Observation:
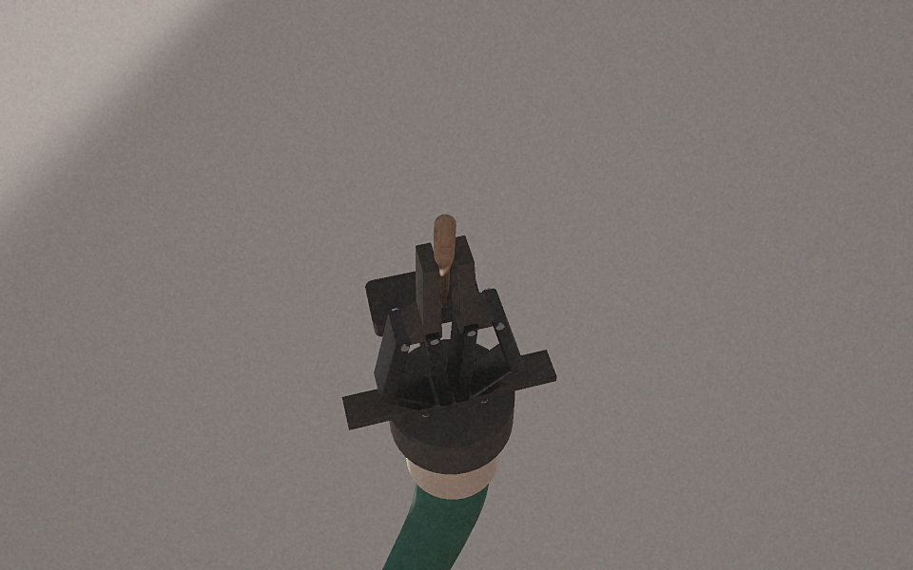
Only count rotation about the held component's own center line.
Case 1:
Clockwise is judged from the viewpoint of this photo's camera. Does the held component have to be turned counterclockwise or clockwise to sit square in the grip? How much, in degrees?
counterclockwise, 18°
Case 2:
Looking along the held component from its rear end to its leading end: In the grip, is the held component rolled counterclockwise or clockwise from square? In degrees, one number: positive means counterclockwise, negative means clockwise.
18
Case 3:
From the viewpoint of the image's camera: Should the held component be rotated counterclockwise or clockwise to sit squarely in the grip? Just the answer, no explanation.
counterclockwise
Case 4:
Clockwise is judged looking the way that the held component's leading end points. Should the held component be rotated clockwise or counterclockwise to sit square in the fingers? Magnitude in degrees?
clockwise, 18°
